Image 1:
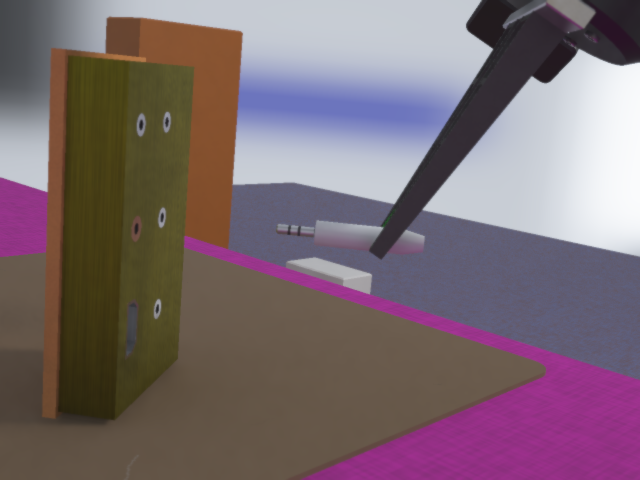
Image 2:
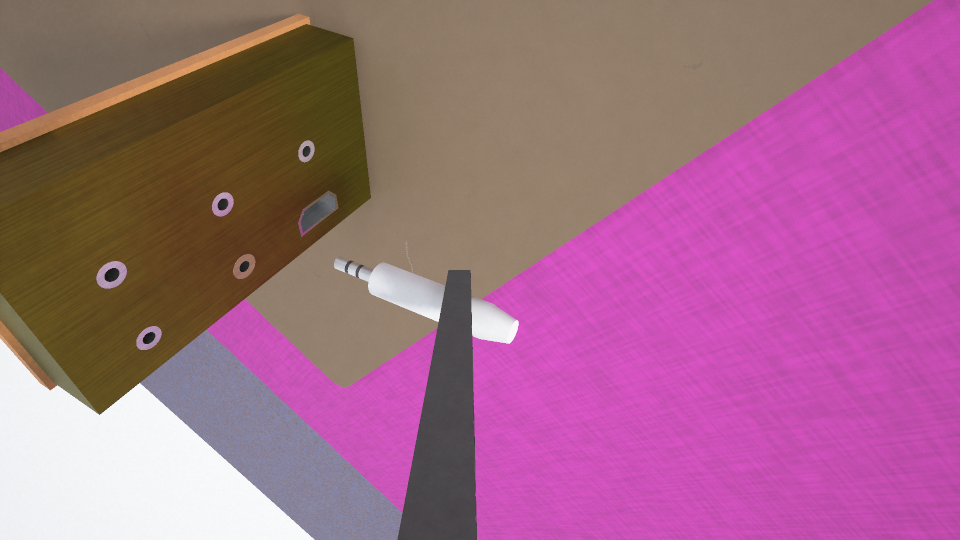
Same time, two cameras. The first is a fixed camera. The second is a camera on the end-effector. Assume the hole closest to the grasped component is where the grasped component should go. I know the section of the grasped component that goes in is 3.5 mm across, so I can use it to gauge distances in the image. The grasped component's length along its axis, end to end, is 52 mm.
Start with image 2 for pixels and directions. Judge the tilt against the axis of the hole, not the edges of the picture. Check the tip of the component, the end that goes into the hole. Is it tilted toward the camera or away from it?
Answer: Away from it
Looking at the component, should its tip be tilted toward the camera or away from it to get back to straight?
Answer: toward
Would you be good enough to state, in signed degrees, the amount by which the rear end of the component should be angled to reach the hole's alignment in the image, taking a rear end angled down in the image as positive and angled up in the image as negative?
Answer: +3°
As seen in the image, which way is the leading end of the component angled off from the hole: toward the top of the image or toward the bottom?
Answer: bottom
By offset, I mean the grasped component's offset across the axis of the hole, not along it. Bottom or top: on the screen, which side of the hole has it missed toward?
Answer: bottom
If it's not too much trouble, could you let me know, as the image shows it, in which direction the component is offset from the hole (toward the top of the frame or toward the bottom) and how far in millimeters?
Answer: Toward the bottom of the frame, 1 mm
